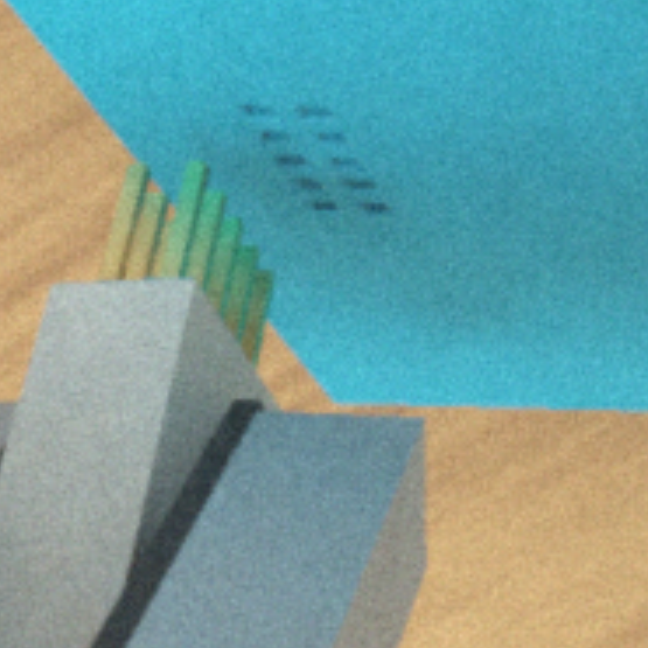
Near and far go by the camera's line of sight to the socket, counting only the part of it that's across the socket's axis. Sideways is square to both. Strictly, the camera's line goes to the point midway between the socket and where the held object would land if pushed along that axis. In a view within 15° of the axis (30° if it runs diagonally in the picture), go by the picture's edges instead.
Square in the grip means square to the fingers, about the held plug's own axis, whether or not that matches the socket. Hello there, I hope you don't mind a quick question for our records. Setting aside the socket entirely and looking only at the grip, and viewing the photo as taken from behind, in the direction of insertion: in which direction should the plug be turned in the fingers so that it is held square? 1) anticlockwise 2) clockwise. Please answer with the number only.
2

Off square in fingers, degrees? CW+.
-5°

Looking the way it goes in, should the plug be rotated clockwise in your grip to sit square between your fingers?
Yes

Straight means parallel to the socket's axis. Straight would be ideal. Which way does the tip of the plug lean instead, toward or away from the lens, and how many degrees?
Away from the lens, 5°

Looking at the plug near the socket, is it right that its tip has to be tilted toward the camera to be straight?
Yes

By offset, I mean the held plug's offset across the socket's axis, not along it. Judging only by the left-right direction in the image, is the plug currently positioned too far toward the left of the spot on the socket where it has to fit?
Yes

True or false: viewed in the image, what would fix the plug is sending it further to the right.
True

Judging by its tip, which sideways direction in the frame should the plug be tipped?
Right

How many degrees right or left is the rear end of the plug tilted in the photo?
2° right.

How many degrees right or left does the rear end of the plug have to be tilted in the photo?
2° left.
